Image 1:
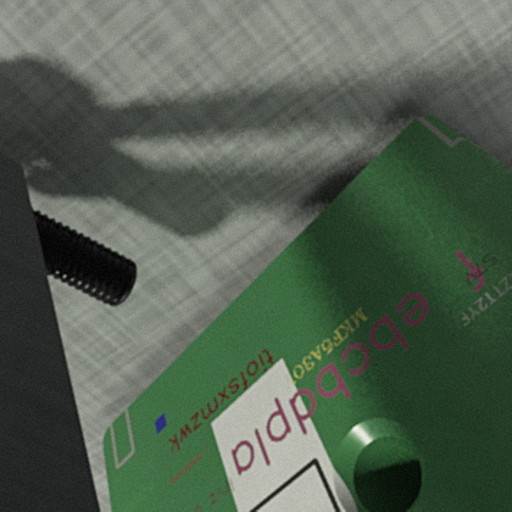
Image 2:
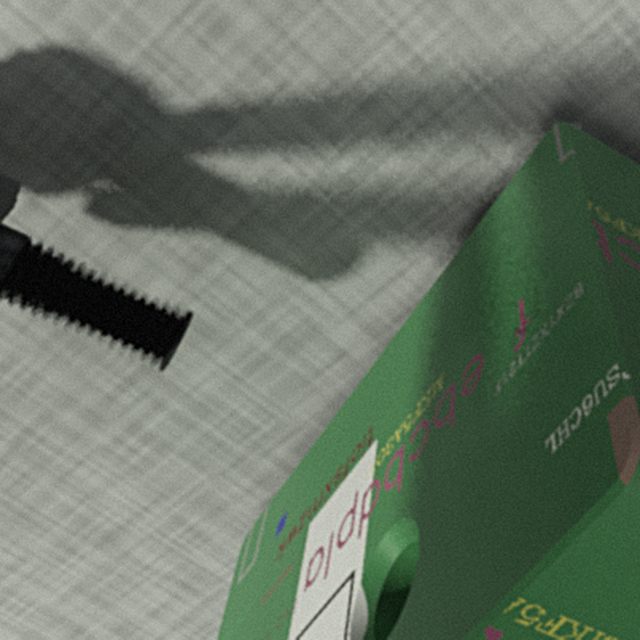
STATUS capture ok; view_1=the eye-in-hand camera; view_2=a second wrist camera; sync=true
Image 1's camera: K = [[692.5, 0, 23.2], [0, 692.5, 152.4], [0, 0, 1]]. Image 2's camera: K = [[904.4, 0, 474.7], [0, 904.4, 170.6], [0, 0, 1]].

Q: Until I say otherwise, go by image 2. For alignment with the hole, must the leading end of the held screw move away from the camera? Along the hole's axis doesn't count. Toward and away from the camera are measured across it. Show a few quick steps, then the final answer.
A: Image 2: leading end at [178, 342], hole at [383, 586]
Image 1: leading end at [122, 283], hole at [376, 471]
Let g be the gap along the axis, d the offset away from image 2's camera, and s the offset downward in image 2
s ≈ -17.0 mm
In image 2 it looks 40.6 mm out along the axis: 0.93 g + 0.35 d + 0.03 s = 40.6
In image 1 it looks 48.9 mm out along the axis: 0.66 g + 0.74 d - 0.14 s = 48.9
Solving: g = 30.9 mm, d = 35.3 mm
=> no
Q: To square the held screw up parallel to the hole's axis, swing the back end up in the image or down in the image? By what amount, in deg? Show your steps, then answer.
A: Leading end at [178, 342]
20 mm back along its center line: [46, 282]
If it were straight, that would be at [47, 281]
The difference has a component of 0.9 px down in the image
At about 7.46 px/mm, that's 0.9 / 7.46 = 0.1 mm
Its back end leans asin(0.1 / 20) = 0° that way
=> 0 degrees
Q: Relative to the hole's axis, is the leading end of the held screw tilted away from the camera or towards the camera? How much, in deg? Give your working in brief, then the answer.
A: If it were straight, the held screw would be seen about 86° from end-on
It's seen about 86° from end-on
Its back end leans 86 - 86 = 0°
=> 0 degrees
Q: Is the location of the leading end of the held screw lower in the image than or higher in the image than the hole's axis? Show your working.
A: Leading end at [178, 342], hole at [383, 586]
Gap along the axis ≈ 30.3 mm
Pushed straight in, it lands at [359, 424]
Its miss has a component of 135.2 px up in the image
Scale that way ≈ 7.95 px/mm
Offset = 135.2 / 7.95 = 17.0 mm
=> higher
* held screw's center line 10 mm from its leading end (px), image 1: [79, 261]
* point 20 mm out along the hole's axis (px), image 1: [275, 420]
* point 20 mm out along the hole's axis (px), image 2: [222, 520]
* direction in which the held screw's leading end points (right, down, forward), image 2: [0.85, 0.47, 0.26]
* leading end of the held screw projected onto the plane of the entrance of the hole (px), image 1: [242, 347]
